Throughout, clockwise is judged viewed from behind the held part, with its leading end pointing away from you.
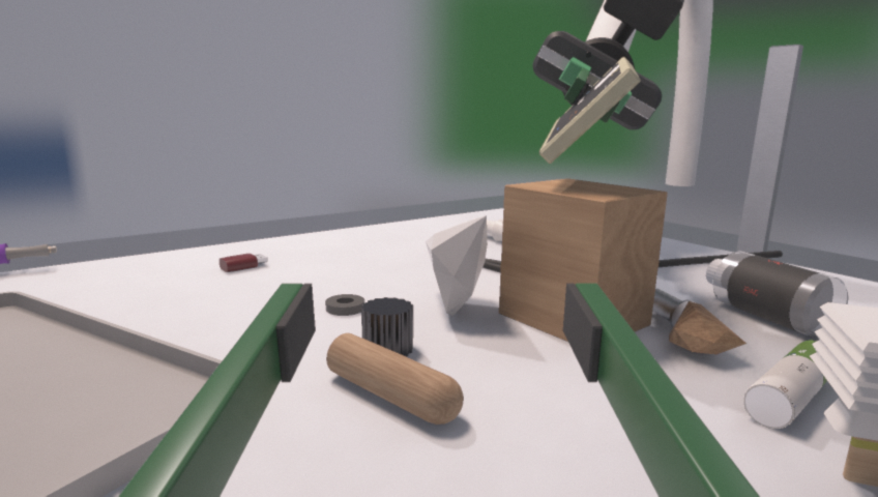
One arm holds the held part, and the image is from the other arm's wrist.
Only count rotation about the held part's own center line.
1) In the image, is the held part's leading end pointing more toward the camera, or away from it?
toward
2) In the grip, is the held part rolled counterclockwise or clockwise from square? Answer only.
counterclockwise
